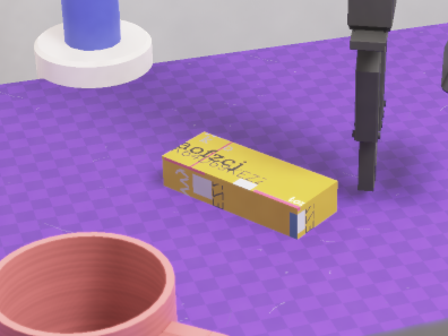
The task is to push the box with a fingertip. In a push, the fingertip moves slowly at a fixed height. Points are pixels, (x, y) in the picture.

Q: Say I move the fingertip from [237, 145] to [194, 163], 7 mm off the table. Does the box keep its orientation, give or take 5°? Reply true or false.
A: false
